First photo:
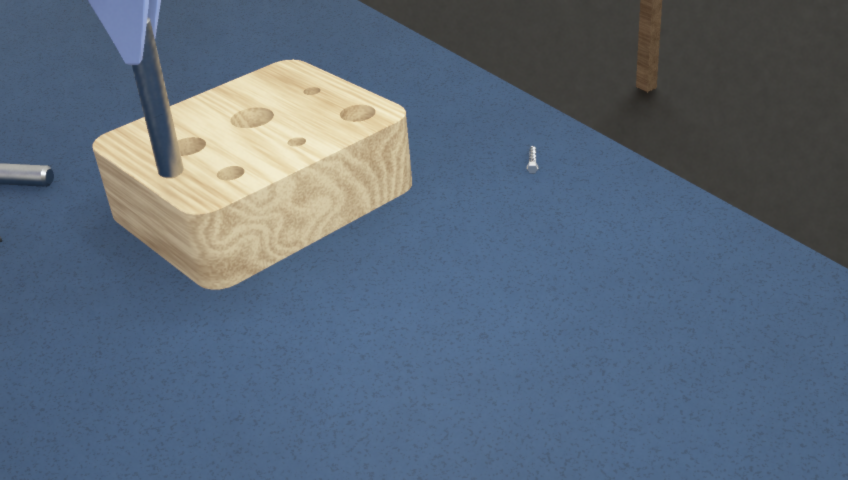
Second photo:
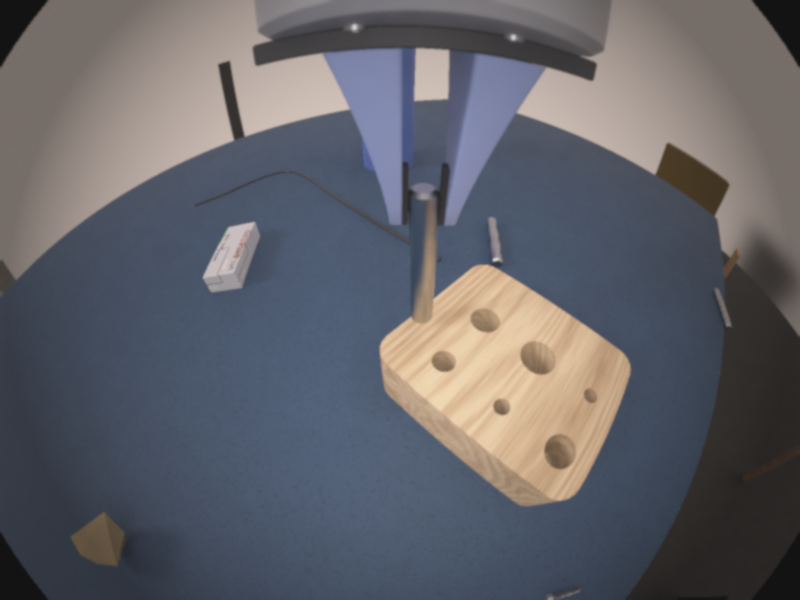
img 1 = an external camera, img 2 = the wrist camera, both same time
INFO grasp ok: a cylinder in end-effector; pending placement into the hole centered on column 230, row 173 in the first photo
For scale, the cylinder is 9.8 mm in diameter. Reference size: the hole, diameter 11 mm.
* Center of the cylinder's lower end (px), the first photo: [171, 173]
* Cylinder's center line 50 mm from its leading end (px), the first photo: [144, 55]
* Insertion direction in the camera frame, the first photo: [0.07, 0.82, 0.57]
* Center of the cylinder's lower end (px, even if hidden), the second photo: [421, 316]
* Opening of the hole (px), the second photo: [443, 361]
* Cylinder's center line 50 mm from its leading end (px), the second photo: [423, 226]
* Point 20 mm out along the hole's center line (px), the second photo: [449, 335]
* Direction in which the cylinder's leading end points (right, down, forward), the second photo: [0.04, 0.65, 0.76]
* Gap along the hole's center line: 6.4 mm
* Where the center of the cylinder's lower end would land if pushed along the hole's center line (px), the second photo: [420, 325]
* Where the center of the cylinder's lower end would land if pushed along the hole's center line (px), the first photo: [175, 187]
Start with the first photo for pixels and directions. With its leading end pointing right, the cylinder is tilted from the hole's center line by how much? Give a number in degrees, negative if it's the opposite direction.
-1
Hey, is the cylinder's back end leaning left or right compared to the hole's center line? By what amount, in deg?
Right, 1 deg
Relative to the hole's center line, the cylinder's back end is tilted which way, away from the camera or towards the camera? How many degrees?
Towards, 2 deg
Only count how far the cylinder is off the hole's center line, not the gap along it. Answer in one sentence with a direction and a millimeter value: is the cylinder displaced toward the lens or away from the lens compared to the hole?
It is displaced 2.4 mm toward the lens.
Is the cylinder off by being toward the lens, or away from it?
Toward the lens, 2.4 mm.
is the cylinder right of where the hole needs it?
no
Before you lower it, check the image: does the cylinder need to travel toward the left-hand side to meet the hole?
No
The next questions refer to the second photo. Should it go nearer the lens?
Yes
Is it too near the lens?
No
